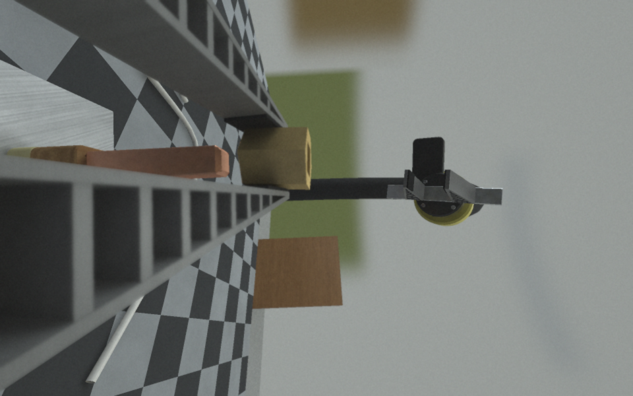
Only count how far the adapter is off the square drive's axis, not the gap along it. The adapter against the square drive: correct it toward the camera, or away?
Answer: away
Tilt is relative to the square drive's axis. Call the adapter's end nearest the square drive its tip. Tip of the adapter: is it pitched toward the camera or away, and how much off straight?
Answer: Away, 3°
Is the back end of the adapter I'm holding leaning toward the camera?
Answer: Yes.
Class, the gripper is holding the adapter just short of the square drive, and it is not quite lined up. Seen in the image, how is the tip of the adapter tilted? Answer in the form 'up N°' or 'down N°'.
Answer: up 2°
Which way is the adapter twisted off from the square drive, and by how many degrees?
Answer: Clockwise, 5°
